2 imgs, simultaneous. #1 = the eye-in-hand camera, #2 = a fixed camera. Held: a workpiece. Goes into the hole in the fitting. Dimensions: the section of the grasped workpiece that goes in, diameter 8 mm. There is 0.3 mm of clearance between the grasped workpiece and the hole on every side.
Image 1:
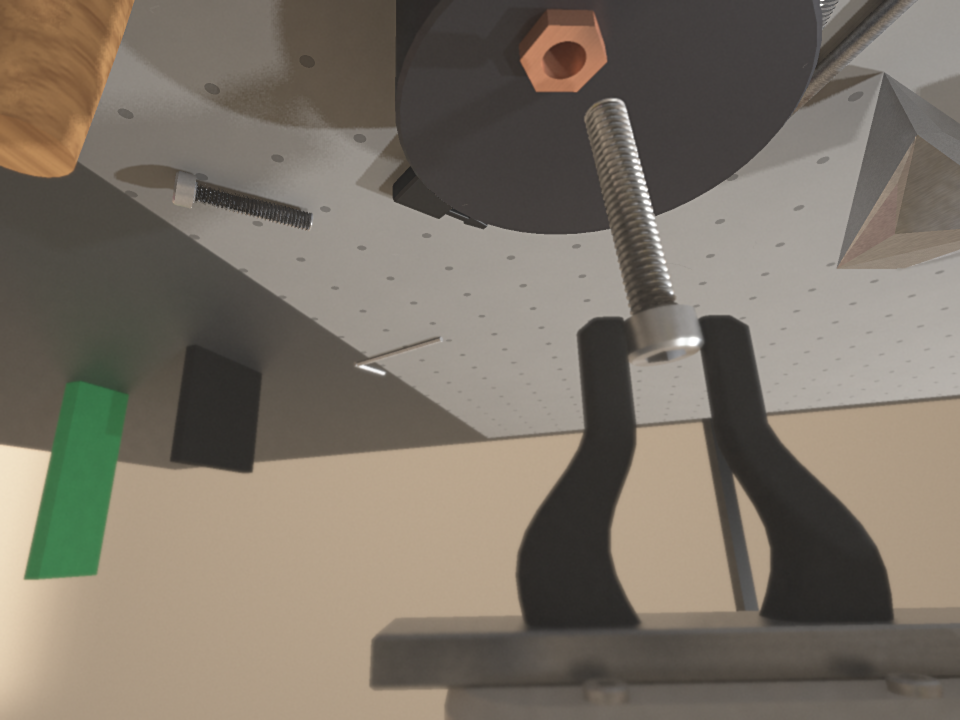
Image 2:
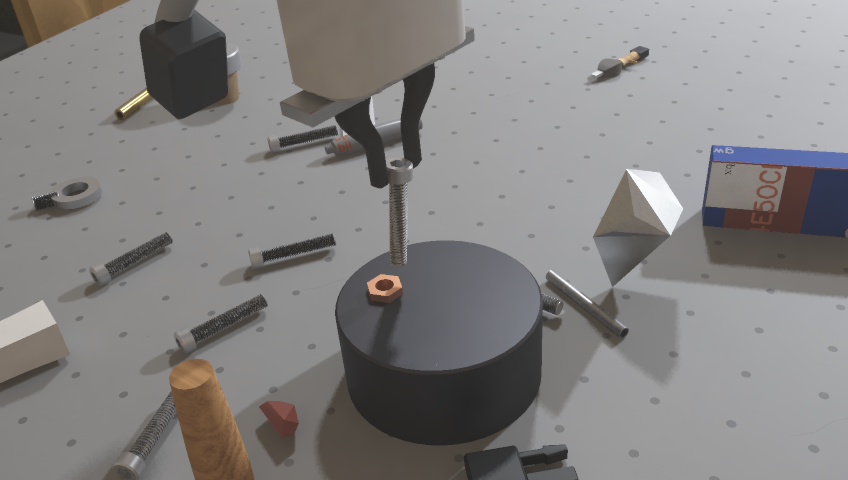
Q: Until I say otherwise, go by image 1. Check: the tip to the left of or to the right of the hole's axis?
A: right

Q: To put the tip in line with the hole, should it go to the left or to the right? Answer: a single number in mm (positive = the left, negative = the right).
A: 6.2

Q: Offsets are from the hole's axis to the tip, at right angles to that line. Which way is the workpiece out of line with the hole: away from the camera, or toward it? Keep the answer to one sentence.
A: It is out of line away from the camera.

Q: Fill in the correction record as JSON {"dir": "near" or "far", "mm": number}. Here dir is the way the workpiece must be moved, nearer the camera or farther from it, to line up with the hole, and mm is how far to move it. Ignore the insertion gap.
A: {"dir": "near", "mm": 4.9}

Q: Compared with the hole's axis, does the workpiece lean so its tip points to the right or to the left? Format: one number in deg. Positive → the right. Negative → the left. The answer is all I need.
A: -5

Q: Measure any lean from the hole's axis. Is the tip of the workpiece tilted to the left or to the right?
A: The tip is tilted to the left.

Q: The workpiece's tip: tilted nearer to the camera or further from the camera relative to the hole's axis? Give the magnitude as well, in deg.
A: nearer, 3°

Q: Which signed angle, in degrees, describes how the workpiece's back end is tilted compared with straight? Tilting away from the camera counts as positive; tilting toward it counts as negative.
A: +3°
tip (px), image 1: [604, 112]
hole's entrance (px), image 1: [563, 60]
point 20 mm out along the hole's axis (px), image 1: [574, 145]
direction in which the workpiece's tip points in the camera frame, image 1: [-0.13, -0.95, 0.29]
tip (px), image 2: [398, 262]
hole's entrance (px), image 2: [384, 284]
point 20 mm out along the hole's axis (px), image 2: [379, 249]
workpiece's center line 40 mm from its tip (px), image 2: [398, 183]
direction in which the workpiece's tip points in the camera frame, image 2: [-0.01, 0.84, 0.55]
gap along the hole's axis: 9.8 mm
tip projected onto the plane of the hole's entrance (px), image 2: [400, 279]
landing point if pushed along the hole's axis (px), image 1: [598, 72]

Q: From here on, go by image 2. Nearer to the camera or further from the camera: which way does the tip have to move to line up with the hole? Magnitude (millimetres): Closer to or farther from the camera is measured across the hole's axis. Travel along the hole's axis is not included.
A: nearer, 2.6 mm

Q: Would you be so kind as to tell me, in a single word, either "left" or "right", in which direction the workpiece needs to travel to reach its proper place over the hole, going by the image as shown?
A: left
